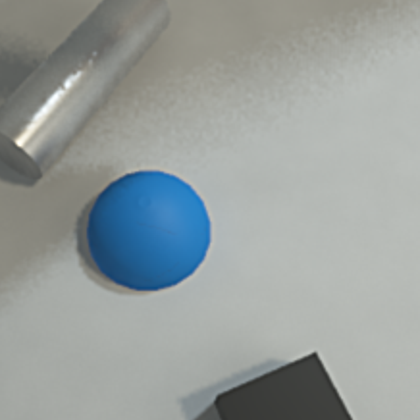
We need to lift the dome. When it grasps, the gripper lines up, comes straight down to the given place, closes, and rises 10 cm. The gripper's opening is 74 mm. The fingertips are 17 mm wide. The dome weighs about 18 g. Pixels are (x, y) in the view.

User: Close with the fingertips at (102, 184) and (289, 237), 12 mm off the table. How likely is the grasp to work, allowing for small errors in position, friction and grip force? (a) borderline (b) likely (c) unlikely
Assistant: a
